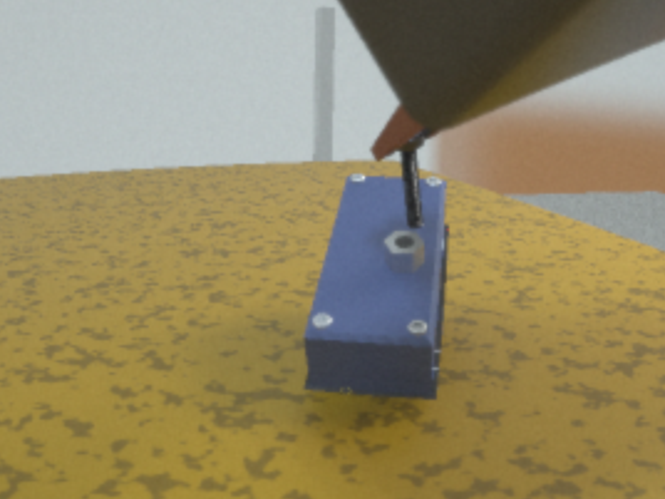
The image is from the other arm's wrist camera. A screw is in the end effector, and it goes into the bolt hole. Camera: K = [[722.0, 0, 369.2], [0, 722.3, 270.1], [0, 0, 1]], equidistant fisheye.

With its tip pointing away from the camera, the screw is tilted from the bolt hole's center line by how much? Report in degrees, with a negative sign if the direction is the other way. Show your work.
Tip at (415, 225)
30 mm back along its center line: (408, 150)
If it were straight, that would be at (415, 154)
The difference has a component of 3.9 px away from the camera
At about 1.52 px/mm, that's 3.9 / 1.52 = 2.6 mm
Its rear end leans asin(2.6 / 30) = 5° that way, so its tip points towards the camera
So: -5

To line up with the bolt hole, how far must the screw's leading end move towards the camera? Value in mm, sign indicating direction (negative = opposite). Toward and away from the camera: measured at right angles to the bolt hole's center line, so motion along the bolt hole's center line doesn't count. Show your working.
Tip at (415, 225), bolt hole at (404, 242)
Gap along the axis ≈ 1.6 mm
Pushed straight in, it lands at (415, 228)
Its miss has a component of 13.6 px away from the camera
Scale that way ≈ 1.7 px/mm
Offset = 13.6 / 1.7 = 8.0 mm
So: 8.0

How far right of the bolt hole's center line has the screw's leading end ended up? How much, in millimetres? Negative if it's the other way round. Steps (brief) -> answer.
Tip at (415, 225), bolt hole at (404, 242)
Gap along the axis ≈ 1.6 mm
Pushed straight in, it lands at (415, 228)
Its miss has a component of 10.9 px right
Scale that way ≈ 2.78 px/mm
Offset = 10.9 / 2.78 = 3.9 mm
So: 3.9

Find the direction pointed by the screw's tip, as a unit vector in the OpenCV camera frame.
[0.11, 0.81, 0.57]

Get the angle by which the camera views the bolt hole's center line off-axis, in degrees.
52°

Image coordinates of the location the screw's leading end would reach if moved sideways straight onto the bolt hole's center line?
(404, 238)

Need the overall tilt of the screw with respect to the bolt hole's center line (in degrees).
7°
